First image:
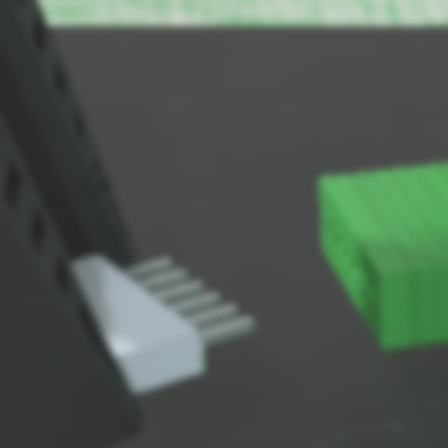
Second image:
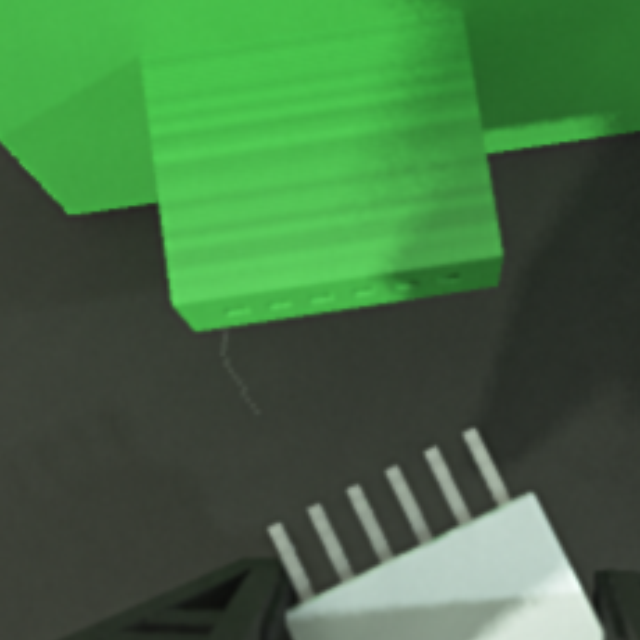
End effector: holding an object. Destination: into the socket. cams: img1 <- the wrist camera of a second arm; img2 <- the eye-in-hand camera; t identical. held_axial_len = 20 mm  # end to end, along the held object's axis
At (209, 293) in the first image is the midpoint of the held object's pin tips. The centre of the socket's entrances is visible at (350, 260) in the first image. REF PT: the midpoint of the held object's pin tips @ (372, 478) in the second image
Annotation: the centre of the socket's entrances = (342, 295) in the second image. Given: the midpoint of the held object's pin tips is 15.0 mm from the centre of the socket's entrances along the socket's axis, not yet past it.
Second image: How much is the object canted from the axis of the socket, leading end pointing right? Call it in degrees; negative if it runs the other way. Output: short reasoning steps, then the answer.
Leading end at (372, 478)
10 mm back along its center line: (426, 589)
If it were straight, that would be at (390, 600)
The difference has a component of 37.0 px right
At about 12.45 px/mm, that's 37.0 / 12.45 = 3.0 mm
Its tail end leans asin(3.0 / 10) = 17° that way, so its leading end points left
Final answer: -17
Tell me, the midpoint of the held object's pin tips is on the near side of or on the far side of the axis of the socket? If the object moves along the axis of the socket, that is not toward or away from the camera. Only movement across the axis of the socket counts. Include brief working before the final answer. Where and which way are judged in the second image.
The second image: leading end at (372, 478), socket at (342, 295)
The first image: leading end at (209, 293), socket at (350, 260)
Let g be the gap along the axis, d the offset away from the second image's camera, and s the offset to the right in the second image
s ≈ 0.2 mm
In the second image it looks 14.9 mm out along the axis: 0.96 g + 0.28 d = 14.9
In the first image it looks 1.6 mm across the axis (down is positive): 0.89 d + 0.46 s = 1.6
Solving: g = 15.0 mm, d = 1.7 mm
Final answer: far side
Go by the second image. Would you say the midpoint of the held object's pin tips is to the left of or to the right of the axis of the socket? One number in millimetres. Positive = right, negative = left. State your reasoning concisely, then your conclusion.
Leading end at (372, 478), socket at (342, 295)
Gap along the axis ≈ 15.0 mm
Pushed straight in, it lands at (345, 300)
Its miss has a component of 2.1 px right
Scale that way ≈ 12.21 px/mm
Offset = 2.1 / 12.21 = 0.2 mm
Final answer: +0.2
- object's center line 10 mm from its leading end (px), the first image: (121, 319)
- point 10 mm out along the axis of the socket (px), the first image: (256, 272)
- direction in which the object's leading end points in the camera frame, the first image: [0.78, -0.31, 0.54]
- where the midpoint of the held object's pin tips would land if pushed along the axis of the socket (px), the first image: (351, 275)
